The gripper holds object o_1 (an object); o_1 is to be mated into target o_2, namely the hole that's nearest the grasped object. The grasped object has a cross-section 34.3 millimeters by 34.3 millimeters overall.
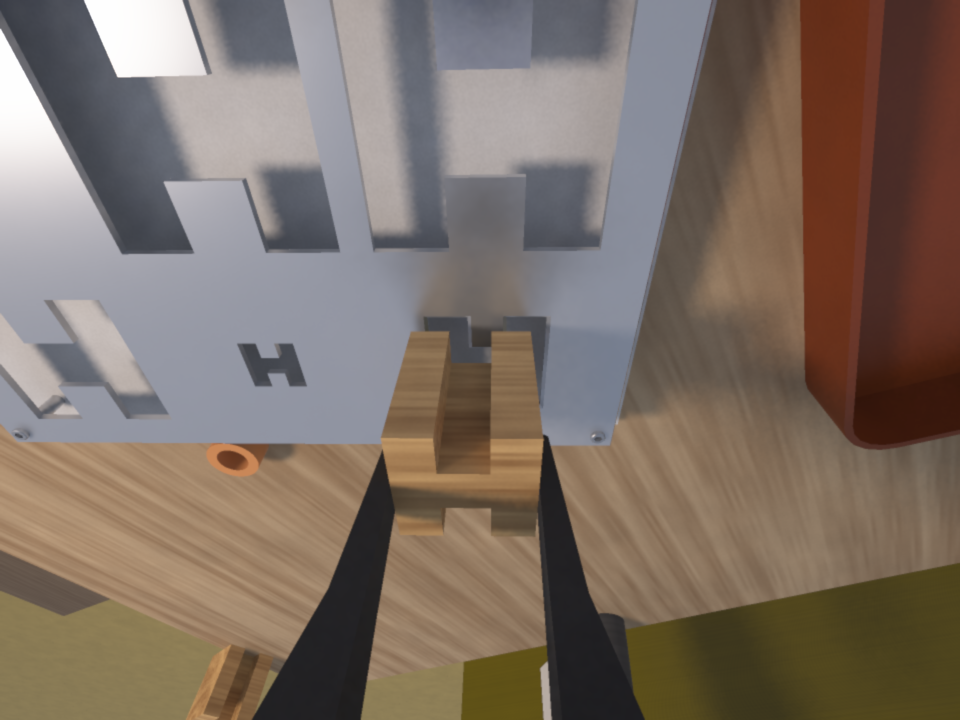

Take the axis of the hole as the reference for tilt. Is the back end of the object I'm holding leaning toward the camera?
Yes.

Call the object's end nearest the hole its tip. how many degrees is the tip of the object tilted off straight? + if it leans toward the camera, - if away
-3.0°

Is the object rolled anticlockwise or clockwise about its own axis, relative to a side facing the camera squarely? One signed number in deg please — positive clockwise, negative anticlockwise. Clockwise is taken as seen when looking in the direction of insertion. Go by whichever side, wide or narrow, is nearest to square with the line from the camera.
-4.7

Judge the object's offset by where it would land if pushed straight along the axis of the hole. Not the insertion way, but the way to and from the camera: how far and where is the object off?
1.3 mm too far from the camera

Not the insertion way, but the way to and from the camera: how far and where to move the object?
1.3 mm closer to the camera

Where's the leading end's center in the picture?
(472, 379)

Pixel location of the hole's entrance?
(487, 365)

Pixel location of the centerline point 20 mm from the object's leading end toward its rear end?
(469, 424)

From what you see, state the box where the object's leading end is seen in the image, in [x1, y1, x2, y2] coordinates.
[412, 331, 530, 420]

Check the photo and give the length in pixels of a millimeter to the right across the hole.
3.2

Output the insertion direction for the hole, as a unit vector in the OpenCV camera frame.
[0.03, -0.62, 0.78]

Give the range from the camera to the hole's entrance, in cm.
14.5 cm

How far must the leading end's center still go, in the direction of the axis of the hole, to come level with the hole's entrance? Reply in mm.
5.2 mm

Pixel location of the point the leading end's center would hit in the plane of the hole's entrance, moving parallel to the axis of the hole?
(472, 368)
